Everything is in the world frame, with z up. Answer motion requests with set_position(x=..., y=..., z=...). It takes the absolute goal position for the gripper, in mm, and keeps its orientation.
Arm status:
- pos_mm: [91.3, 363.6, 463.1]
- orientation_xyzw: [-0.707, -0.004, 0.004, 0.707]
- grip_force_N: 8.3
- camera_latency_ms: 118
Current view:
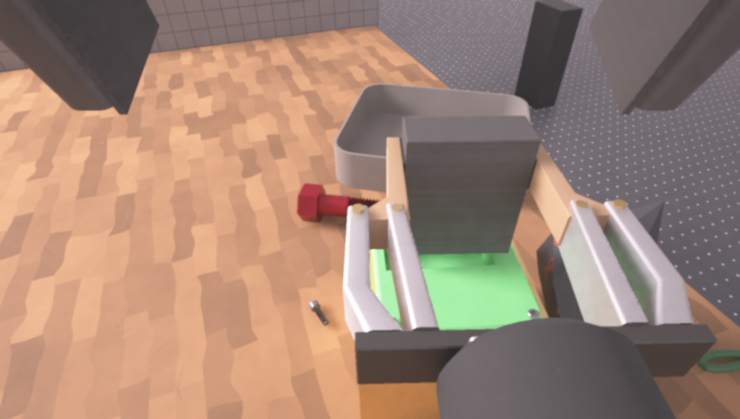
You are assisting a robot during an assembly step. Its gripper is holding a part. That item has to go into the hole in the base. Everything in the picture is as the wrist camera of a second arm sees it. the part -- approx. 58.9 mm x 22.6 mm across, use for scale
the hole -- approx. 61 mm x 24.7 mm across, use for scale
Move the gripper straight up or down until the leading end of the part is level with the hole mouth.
set_position(x=91.3, y=363.6, z=455.8)

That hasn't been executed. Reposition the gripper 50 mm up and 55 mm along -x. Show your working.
Now at [91.3, 363.6, 463.1]
Move by [-55.0, 0.0, 50.0]
x: 91.3 - 55.0 = 36.3
y: 363.6 + 0.0 = 363.6
z: 463.1 + 50.0 = 513.1
=> set_position(x=36.3, y=363.6, z=513.1)
